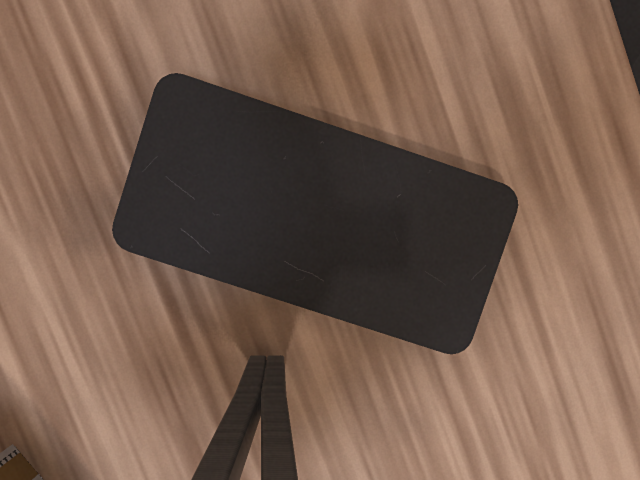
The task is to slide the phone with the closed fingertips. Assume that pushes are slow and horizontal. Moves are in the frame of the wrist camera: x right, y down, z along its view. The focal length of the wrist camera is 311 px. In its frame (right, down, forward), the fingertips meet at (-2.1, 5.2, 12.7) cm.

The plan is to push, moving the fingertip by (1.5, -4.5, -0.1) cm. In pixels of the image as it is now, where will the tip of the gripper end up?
(303, 257)

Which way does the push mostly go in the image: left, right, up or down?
up

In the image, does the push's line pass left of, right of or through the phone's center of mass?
Through it

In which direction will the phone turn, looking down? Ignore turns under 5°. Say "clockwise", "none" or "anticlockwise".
none
